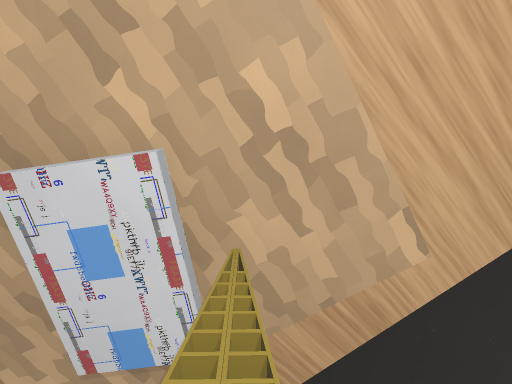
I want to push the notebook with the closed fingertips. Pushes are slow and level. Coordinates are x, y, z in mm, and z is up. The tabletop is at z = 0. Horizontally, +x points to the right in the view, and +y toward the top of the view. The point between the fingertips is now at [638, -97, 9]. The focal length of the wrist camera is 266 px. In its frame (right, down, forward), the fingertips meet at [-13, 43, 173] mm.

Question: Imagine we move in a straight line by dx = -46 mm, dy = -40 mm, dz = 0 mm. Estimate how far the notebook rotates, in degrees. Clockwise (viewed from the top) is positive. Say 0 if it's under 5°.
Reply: 15

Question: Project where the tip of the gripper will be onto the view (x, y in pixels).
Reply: [171, 309]

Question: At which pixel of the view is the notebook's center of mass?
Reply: [116, 273]

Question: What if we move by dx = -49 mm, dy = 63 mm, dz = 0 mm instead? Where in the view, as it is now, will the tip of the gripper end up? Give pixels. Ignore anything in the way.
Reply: [149, 162]

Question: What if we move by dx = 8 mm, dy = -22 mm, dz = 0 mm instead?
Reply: [249, 286]
